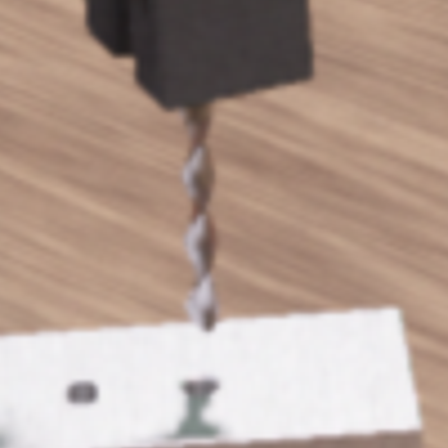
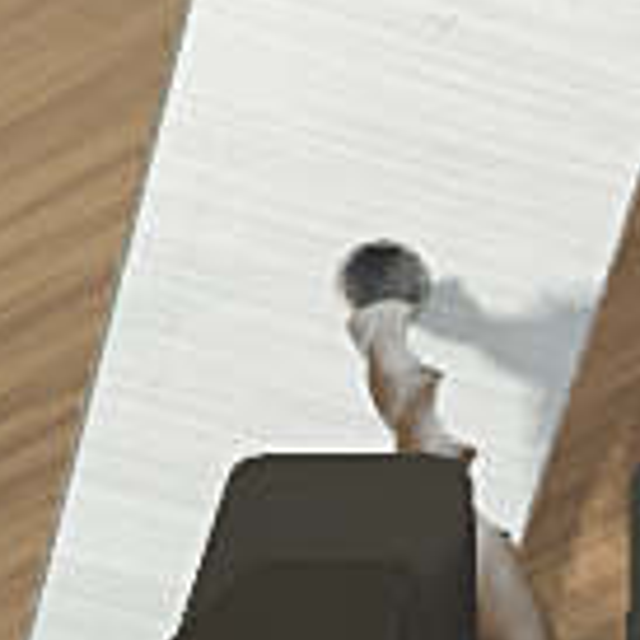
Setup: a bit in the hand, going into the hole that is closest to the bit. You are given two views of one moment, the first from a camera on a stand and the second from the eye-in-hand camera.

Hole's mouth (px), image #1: (200, 384)
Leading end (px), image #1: (203, 325)
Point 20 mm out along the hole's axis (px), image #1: (190, 244)
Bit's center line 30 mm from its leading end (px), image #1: (196, 130)
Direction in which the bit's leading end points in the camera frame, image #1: [0.07, 0.86, 0.50]
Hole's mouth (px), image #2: (382, 285)
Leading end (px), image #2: (380, 317)
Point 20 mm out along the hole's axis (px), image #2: (384, 413)
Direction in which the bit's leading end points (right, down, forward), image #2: [-0.22, -0.48, 0.85]
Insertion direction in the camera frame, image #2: [-0.08, -0.47, 0.88]
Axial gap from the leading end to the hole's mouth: 8 mm
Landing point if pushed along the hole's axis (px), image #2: (380, 269)
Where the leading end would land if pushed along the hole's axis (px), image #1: (207, 382)
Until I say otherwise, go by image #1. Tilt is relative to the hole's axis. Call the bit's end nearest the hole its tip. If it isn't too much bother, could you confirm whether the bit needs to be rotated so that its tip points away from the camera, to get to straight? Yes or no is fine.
No
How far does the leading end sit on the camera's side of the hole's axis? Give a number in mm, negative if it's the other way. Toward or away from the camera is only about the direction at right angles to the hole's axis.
0
